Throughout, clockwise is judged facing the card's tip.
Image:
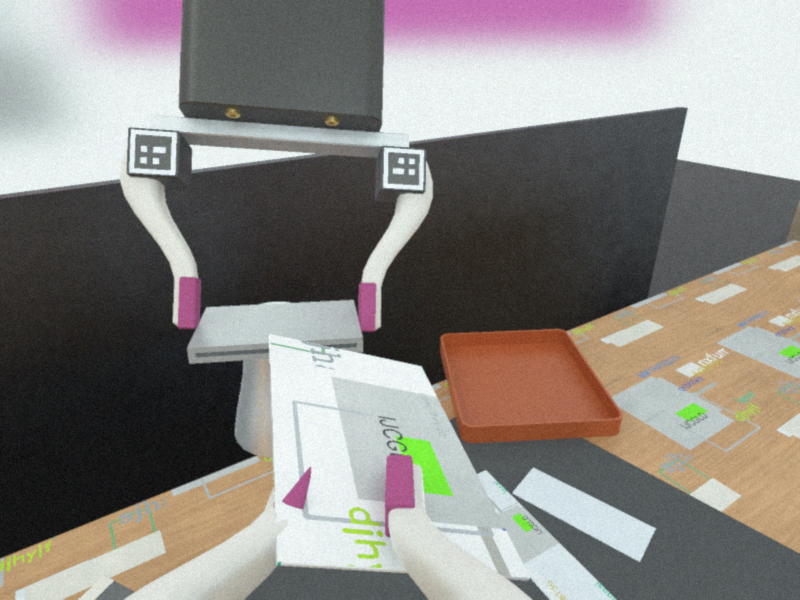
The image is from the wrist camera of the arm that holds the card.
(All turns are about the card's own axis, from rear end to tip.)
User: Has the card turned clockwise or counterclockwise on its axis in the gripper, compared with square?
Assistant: counterclockwise
